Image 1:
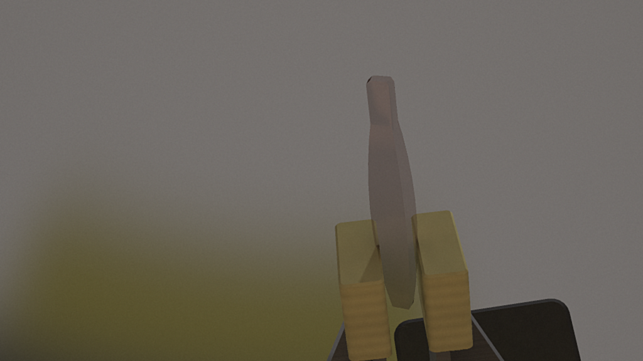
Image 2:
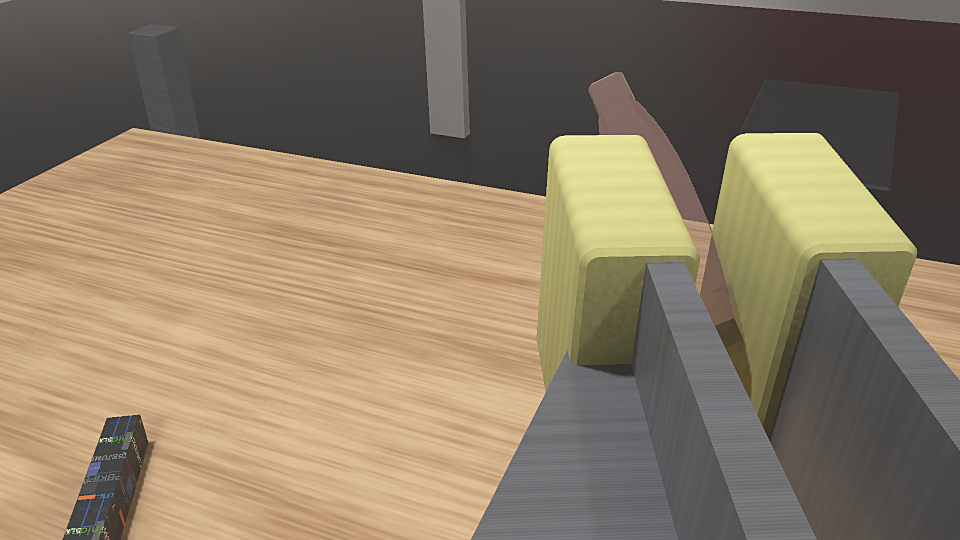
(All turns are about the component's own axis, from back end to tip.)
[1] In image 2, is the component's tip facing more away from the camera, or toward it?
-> Away
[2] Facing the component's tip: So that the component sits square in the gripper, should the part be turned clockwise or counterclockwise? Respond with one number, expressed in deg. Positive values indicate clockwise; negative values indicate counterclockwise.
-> -28
